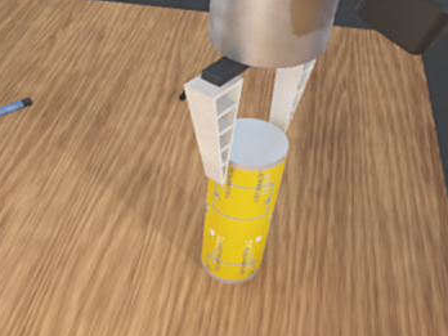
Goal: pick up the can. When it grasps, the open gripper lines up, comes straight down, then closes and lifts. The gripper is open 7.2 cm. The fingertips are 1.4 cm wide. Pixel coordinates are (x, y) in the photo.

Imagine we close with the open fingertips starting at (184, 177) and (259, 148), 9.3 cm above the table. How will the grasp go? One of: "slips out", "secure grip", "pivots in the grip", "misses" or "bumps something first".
slips out
